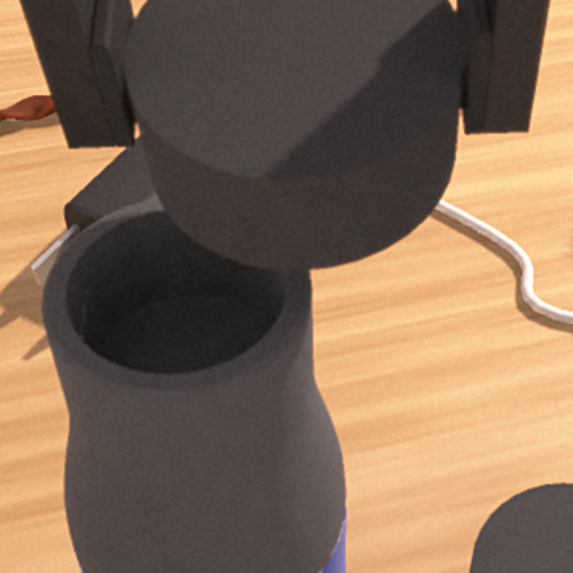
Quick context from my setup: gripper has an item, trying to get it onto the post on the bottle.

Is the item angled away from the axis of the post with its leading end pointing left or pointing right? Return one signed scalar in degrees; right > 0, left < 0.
3

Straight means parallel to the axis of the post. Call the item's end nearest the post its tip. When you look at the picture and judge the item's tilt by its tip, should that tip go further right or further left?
The tip should go further left.

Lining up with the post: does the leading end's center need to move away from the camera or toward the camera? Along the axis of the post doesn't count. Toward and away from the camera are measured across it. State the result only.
Toward

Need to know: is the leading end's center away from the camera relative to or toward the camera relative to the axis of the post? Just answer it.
Away

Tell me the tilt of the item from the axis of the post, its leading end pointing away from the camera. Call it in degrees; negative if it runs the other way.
8
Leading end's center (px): (302, 144)
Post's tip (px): (177, 285)
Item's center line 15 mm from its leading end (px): (296, 63)
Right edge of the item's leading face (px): (453, 129)
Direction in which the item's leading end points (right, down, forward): [0.00, 0.57, 0.82]
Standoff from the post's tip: 13.4 mm
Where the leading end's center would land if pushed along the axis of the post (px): (304, 217)
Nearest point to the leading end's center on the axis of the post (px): (167, 213)
